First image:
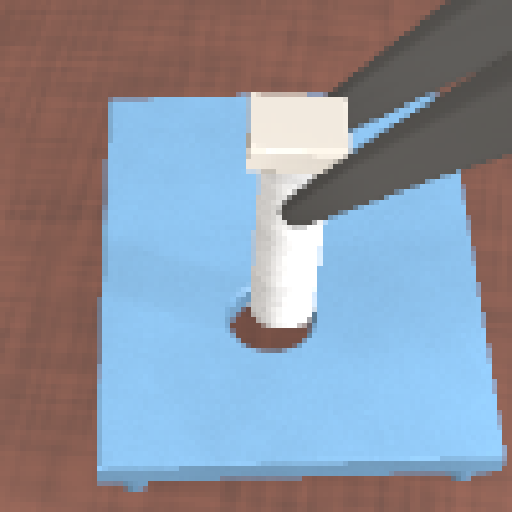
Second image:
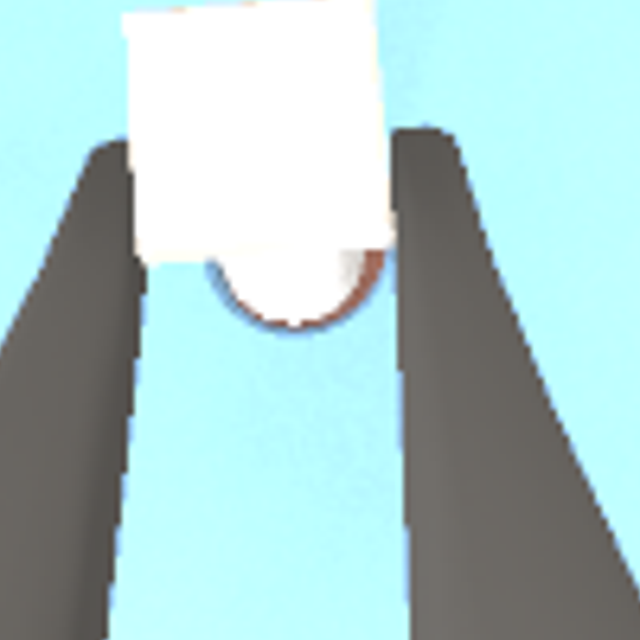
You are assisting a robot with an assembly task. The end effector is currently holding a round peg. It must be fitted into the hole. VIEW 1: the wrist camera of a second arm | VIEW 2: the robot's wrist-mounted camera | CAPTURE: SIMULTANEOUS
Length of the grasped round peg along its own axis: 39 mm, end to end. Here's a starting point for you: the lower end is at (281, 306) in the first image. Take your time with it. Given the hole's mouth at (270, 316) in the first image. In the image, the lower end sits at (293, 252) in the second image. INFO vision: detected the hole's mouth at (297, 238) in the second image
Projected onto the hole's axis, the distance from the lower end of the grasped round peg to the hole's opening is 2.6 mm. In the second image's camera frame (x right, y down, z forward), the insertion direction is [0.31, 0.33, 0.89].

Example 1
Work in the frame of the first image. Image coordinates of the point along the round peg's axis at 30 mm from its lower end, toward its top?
(294, 168)
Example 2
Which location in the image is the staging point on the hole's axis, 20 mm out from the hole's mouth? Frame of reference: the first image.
(272, 240)
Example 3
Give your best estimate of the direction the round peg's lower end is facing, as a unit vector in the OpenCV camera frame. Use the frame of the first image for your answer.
[-0.08, 0.61, 0.79]
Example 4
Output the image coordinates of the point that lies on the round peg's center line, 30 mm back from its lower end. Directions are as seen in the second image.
(266, 155)
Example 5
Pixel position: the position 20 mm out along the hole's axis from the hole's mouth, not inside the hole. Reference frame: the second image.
(239, 168)
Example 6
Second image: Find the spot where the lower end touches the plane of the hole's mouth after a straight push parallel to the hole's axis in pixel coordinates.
(300, 260)
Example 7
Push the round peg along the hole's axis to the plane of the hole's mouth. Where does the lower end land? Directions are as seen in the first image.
(281, 315)
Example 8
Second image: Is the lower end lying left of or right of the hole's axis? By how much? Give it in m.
0.000 m
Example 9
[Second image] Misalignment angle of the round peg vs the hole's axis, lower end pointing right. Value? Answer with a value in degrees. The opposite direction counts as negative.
-9
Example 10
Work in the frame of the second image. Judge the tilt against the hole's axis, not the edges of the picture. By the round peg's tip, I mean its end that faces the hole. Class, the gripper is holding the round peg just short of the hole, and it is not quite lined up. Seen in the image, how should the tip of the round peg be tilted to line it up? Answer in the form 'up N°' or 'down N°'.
down 3°
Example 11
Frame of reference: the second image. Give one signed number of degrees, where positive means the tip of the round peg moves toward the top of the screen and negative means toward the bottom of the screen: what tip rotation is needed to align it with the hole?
-3
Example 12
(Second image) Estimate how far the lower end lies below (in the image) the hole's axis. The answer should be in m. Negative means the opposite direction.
0.002
